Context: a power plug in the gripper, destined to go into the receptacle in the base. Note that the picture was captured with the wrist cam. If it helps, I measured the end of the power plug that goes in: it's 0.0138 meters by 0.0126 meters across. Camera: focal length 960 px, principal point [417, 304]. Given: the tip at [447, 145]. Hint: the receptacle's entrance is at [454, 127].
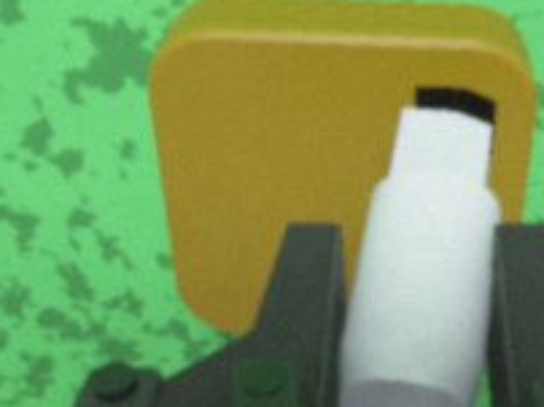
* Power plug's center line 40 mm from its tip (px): [409, 376]
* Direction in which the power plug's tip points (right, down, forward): [0.14, -0.82, 0.56]
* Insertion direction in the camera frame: [0.00, -0.63, 0.78]
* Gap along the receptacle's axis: 12 mm
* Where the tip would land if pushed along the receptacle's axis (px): [445, 107]
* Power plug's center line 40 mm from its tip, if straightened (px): [456, 318]
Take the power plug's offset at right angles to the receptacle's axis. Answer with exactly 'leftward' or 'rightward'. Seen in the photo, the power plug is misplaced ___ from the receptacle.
leftward
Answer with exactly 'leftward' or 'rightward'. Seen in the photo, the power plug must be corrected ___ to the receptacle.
rightward
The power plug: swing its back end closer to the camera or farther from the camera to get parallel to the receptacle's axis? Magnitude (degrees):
Closer, 16°
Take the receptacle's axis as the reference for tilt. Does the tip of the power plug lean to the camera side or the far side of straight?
It leans to the camera side, by 16°.
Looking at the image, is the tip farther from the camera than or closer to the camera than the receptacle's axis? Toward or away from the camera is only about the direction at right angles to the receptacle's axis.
Closer
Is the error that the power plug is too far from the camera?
No
